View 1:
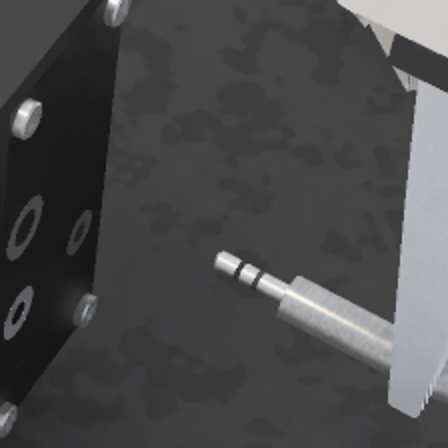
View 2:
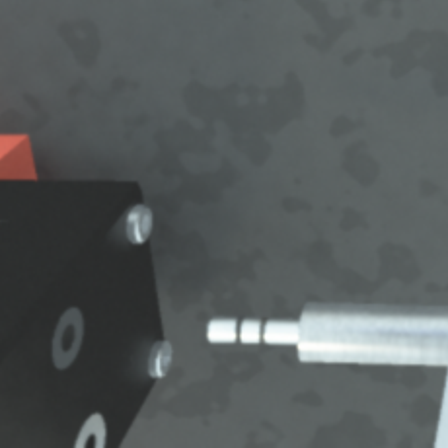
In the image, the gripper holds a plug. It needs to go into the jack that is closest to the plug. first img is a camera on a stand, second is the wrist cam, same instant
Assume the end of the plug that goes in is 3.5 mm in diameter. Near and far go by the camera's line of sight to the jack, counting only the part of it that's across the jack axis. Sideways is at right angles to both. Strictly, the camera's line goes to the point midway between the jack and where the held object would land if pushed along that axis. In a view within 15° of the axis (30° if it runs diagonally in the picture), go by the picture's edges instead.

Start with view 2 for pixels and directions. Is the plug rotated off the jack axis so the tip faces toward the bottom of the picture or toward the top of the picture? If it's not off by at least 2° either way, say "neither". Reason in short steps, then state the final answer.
Tip at (209,328)
30 mm back along its center line: (413,334)
If it were straight, that would be at (412,333)
The difference has a component of 1.0 px toward the bottom of the picture
At about 7.48 px/mm, that's 1.0 / 7.48 = 0.1 mm
Its tail end leans asin(0.1 / 30) = 0° that way
Answer: neither
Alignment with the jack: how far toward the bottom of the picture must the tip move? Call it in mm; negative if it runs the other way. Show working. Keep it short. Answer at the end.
Tip at (209,328), jack at (67,337)
Gap along the axis ≈ 23.8 mm
Pushed straight in, it lands at (52,324)
Its miss has a component of 12.8 px toward the top of the picture
Scale that way ≈ 7.33 px/mm
Offset = 12.8 / 7.33 = 1.7 mm
Answer: 1.7
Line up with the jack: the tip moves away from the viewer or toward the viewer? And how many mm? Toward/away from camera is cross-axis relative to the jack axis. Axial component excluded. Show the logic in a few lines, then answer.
View 2: tip at (209,328), jack at (67,337)
View 1: tip at (216,258), jack at (79,232)
Let g be the gap along the axis, d the offset away from view 2's camera, and s the offset downward in view 2
s ≈ -1.7 mm
In view 2 it looks 18.7 mm out along the axis: 0.89 g + 0.46 d = 18.7
In view 1 it looks -5.6 mm across the axis (down is positive): 0.98 d + 0.18 s = -5.6
Solving: g = 23.8 mm, d = -5.4 mm
Answer: Away, 5.4 mm
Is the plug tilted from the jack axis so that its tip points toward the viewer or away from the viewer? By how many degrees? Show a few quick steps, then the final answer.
If it were straight, the plug would be seen about 71° from end-on
It's seen about 74° from end-on
Its tail end leans 74 - 71 = 3° away from the viewer, so its tip points toward the viewer
Answer: Toward, 3°
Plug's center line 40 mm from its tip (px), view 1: (426,368)
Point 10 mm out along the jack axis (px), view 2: (131,339)
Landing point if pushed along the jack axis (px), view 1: (93,203)
